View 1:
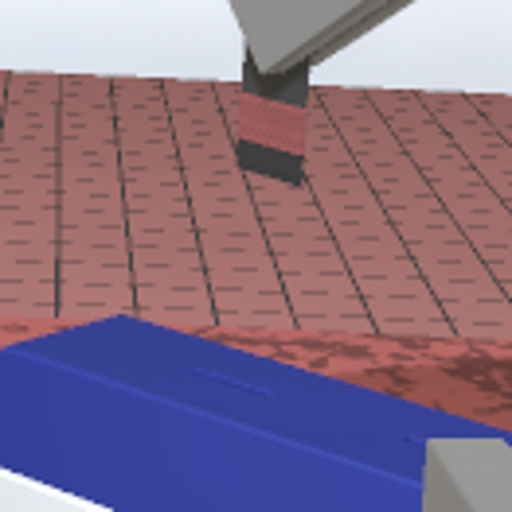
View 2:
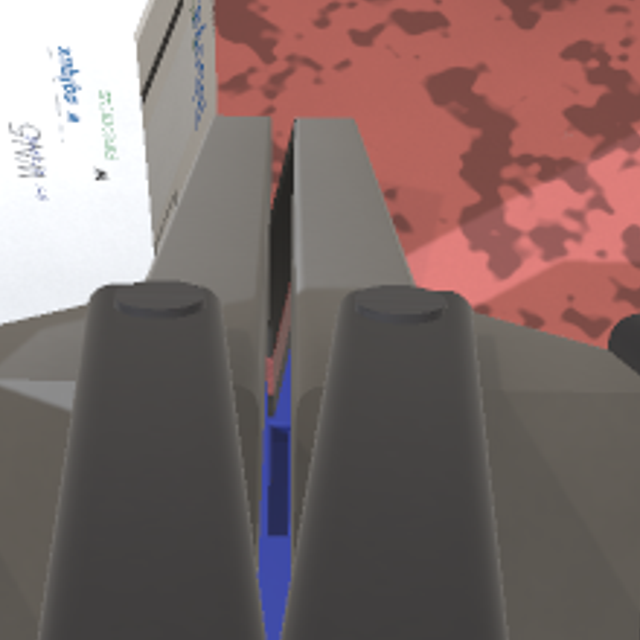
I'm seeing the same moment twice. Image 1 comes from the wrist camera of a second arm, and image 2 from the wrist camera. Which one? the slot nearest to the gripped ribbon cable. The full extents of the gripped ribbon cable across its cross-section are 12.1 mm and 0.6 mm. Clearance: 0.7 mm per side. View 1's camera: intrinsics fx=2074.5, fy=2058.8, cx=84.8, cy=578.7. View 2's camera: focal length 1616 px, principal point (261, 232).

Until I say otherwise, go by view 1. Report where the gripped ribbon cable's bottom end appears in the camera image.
(268, 176)
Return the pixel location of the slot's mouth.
(229, 382)
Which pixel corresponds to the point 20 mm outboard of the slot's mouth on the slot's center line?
(241, 240)
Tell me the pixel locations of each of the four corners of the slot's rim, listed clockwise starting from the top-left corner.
(187, 371), (196, 368), (273, 393), (264, 396)
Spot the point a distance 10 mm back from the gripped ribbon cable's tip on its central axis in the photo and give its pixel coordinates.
(273, 99)
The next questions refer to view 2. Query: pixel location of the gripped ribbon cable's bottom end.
(283, 362)
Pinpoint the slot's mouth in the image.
(280, 478)
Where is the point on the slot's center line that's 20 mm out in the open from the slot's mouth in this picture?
(282, 382)
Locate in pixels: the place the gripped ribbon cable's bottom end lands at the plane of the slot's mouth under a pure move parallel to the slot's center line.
(280, 506)
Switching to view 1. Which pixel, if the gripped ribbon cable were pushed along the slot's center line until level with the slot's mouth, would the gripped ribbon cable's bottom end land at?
(250, 388)
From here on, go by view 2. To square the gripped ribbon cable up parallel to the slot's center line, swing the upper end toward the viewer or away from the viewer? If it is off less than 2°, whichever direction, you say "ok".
ok
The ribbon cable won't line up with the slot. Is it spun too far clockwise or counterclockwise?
It's spun 10° too far clockwise.
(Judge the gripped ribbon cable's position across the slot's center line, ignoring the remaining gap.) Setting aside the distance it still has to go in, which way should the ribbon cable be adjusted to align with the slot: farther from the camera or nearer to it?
Farther
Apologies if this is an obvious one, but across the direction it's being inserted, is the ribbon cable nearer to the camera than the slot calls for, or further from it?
nearer
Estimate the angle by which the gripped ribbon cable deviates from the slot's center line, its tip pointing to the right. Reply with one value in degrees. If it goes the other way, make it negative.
+1
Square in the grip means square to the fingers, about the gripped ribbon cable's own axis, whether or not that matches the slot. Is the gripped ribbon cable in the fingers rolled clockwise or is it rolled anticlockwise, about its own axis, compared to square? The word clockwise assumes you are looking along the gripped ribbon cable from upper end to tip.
Clockwise
